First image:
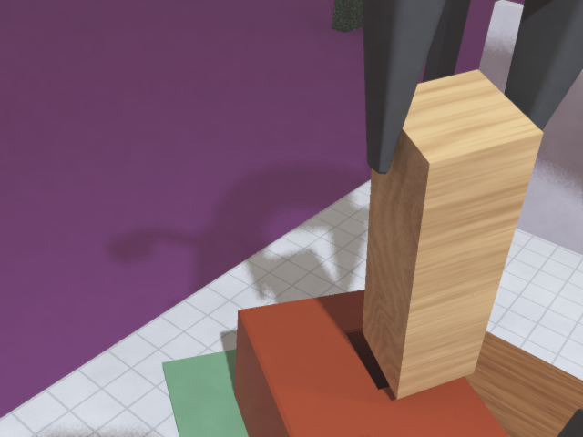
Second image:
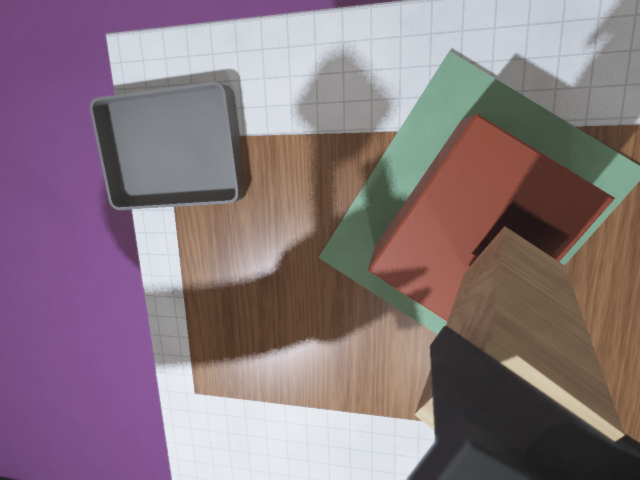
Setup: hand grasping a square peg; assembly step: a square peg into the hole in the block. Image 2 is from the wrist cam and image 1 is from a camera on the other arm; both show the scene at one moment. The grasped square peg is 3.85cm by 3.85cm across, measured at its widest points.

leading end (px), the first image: (416, 351)
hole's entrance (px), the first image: (396, 351)
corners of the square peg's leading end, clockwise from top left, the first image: (362, 332), (433, 309), (473, 372), (396, 399)
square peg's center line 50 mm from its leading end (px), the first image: (427, 285)
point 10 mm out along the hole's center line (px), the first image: (400, 336)
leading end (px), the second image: (511, 269)
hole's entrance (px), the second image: (519, 244)
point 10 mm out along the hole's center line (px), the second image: (524, 249)
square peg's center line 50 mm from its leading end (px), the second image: (510, 303)
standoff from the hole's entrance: 13.2 mm
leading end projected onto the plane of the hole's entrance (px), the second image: (505, 263)
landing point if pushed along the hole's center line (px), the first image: (411, 371)
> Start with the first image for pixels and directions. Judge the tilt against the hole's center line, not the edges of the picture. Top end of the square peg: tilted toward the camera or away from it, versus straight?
Toward
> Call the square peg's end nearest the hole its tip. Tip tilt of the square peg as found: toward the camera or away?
As found, the tip is tilted 14.3° away from the camera.
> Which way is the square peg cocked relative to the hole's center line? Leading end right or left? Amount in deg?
right, 3.0°
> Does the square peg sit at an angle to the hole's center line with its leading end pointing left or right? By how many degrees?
right, 3.0°
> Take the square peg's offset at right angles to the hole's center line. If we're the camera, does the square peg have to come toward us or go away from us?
away from us
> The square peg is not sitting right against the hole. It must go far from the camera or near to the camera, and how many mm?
Far from the camera, by 11.0 mm.
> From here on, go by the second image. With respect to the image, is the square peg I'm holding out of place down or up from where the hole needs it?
down
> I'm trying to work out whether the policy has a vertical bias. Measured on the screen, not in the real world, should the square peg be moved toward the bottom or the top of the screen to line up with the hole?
Top
